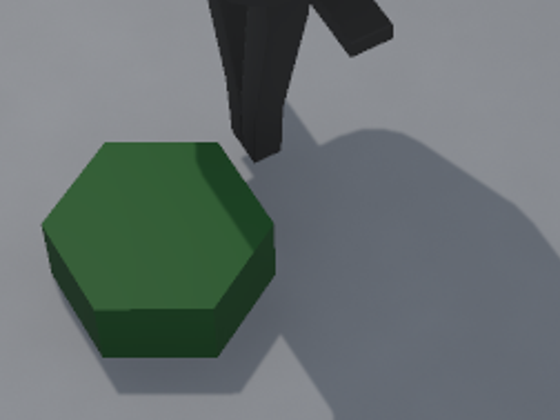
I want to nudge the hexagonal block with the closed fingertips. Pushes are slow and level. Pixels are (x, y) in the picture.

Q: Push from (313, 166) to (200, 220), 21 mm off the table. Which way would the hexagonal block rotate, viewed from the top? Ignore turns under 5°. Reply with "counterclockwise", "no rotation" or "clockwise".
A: no rotation

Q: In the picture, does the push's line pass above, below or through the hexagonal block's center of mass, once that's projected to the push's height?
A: Through it

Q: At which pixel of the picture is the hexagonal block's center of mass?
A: (160, 249)

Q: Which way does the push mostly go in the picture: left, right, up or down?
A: left
